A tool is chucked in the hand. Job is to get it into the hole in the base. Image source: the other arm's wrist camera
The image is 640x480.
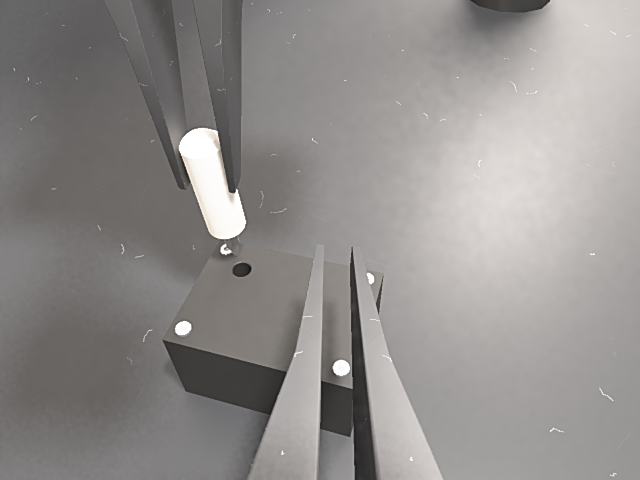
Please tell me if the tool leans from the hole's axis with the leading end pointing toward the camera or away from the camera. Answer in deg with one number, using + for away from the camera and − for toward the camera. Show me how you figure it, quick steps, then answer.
Leading end at x=236, y=256
50 mm back along its center line: x=207, y=161
If it were straight, that would be at x=215, y=154
The difference has a component of 5.4 px toward the camera
At about 1.88 px/mm, that's 5.4 / 1.88 = 2.9 mm
Its tail end leans asin(2.9 / 50) = 3° that way, so its leading end points away from the camera
Answer: +3
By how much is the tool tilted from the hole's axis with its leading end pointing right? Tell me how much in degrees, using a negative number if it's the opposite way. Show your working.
Leading end at x=236, y=256
50 mm back along its center line: x=207, y=161
If it were straight, that would be at x=215, y=154
The difference has a component of 9.7 px left
At about 3.17 px/mm, that's 9.7 / 3.17 = 3.1 mm
Its tail end leans asin(3.1 / 50) = 4° that way, so its leading end points right
Answer: +4
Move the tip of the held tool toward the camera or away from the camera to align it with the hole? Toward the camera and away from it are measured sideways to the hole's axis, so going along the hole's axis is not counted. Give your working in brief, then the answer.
Leading end at x=236, y=256, hole at x=241, y=269
Gap along the axis ≈ 0.2 mm
Pushed straight in, it lands at x=236, y=256
Its miss has a component of 13.5 px away from the camera
Scale that way ≈ 1.91 px/mm
Offset = 13.5 / 1.91 = 7.1 mm
Answer: Toward
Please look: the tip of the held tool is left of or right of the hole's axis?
Left
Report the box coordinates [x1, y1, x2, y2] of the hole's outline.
[232, 262, 251, 276]
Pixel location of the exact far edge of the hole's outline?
x=240, y=262
